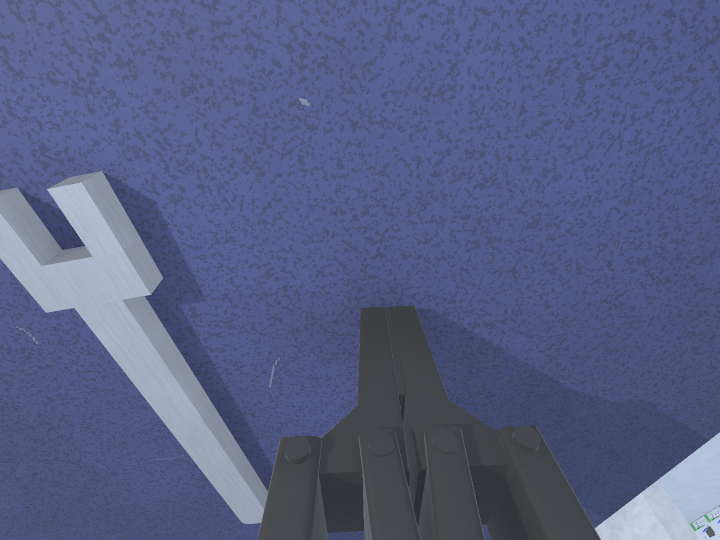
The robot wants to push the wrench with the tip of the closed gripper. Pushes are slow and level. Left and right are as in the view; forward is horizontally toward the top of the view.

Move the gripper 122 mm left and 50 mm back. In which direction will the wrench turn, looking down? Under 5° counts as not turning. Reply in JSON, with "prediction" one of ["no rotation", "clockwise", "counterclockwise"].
{"prediction": "clockwise"}
